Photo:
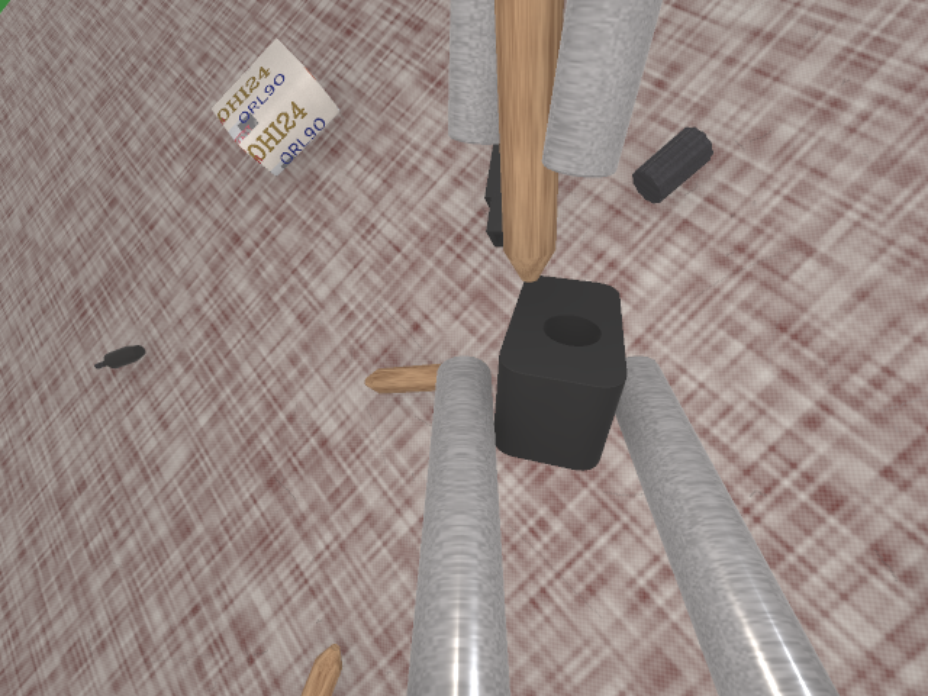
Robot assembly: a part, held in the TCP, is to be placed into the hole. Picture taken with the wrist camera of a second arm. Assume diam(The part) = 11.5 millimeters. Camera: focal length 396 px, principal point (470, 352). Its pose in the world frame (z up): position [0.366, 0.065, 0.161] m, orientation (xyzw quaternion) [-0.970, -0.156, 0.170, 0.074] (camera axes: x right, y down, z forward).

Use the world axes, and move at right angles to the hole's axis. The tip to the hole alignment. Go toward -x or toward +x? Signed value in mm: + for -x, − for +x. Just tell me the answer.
-13
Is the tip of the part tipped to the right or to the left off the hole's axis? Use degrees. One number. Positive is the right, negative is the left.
7
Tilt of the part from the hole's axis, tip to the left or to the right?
right
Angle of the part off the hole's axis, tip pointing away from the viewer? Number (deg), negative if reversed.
-4
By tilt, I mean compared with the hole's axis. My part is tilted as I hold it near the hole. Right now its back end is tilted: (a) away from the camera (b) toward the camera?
a
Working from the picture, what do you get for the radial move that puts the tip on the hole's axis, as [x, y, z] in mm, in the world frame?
[13.2, -7.2, 7.3]
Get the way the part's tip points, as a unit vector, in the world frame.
[0.13, -0.74, -0.66]
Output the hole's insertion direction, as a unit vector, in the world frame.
[0.00, -0.71, -0.70]
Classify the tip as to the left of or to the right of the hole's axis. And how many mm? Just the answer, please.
left, 11 mm
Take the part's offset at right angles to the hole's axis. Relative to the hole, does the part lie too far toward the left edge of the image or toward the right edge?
It lies too far toward the left edge.
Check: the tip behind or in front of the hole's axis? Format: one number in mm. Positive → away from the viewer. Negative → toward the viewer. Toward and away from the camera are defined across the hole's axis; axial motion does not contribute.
13
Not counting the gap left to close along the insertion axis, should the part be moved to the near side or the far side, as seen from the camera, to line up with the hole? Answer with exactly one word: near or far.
near
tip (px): (529, 278)
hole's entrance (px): (571, 329)
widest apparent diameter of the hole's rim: 59 px
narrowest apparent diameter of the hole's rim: 30 px
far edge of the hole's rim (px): (572, 315)
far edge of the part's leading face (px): (530, 276)
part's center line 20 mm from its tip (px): (529, 185)
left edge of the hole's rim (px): (543, 325)
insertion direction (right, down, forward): [-0.02, 0.81, 0.59]
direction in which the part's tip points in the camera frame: [0.08, 0.86, 0.50]
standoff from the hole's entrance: 4 mm
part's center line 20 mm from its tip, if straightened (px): (540, 186)
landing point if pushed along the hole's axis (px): (527, 294)
